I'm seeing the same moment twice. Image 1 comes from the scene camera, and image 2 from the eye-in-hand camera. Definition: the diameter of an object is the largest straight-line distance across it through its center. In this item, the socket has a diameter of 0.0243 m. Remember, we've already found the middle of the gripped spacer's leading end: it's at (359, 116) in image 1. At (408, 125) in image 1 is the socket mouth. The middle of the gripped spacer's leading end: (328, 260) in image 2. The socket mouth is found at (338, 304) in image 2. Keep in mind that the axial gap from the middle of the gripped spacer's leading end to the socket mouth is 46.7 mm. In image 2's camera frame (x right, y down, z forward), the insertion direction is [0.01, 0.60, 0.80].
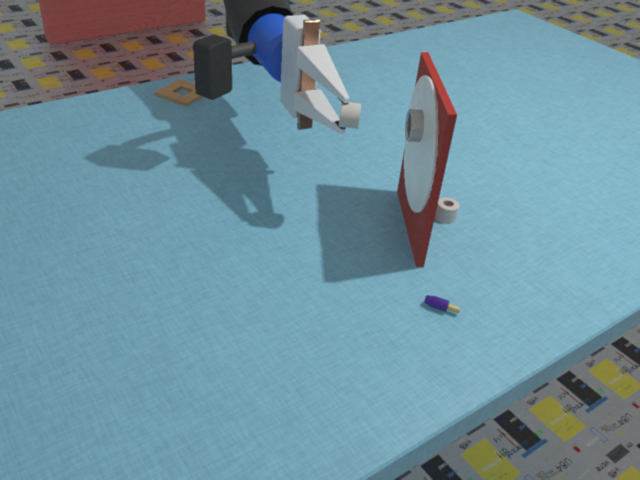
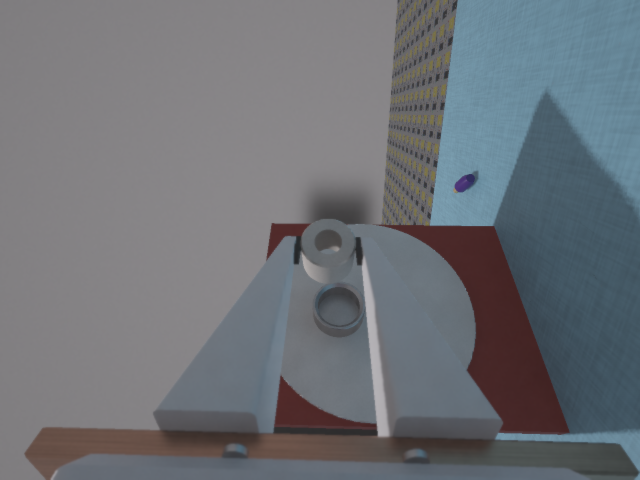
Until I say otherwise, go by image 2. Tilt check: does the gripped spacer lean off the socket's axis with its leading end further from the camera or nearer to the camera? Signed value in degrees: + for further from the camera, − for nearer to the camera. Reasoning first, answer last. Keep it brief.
If it were straight, the gripped spacer would be seen about 34° from end-on
It's seen about 25° from end-on
Its rear end leans 34 - 25 = 9° nearer to the camera, so its leading end points further from the camera
=> 9

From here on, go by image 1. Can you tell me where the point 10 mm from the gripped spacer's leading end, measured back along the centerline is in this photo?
(349, 115)

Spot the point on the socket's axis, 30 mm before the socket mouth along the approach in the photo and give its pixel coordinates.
(376, 124)

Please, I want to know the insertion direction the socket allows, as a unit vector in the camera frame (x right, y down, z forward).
[1.00, 0.03, 0.08]

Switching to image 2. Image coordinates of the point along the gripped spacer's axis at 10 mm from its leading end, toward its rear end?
(328, 250)

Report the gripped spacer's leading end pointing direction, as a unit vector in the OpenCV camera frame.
[0.02, 0.48, 0.88]

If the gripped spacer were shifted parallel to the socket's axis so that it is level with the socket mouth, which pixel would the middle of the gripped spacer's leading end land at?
(327, 305)

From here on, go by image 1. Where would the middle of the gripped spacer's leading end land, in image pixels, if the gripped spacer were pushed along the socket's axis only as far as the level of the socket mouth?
(409, 118)
